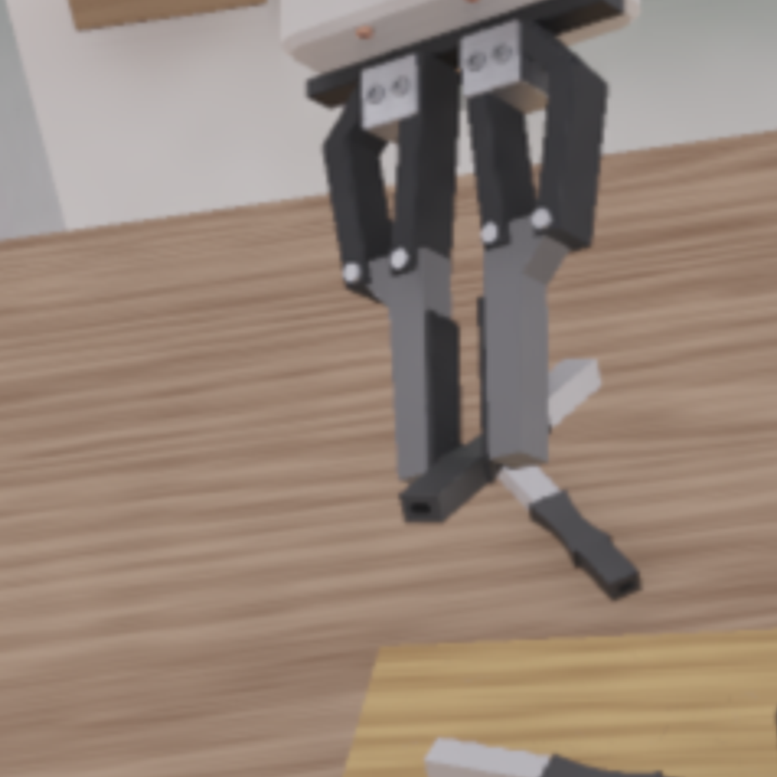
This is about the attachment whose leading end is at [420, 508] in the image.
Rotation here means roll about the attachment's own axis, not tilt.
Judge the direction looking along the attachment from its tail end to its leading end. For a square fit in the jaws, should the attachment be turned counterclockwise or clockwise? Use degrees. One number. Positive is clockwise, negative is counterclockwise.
+11

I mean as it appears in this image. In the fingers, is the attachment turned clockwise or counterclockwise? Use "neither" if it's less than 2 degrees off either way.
Clockwise

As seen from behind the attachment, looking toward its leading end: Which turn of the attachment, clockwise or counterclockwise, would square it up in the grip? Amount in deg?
Clockwise, 11 degrees
